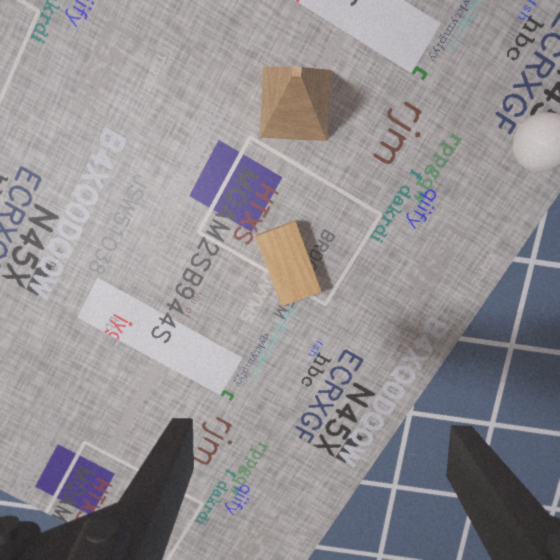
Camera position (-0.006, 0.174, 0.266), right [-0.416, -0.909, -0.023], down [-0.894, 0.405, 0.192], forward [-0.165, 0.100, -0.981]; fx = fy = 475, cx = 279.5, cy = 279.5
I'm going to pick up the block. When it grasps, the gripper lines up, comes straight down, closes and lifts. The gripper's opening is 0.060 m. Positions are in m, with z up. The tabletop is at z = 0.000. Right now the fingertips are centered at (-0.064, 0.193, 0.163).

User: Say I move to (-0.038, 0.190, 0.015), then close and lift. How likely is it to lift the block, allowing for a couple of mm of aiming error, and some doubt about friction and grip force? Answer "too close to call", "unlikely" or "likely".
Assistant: too close to call
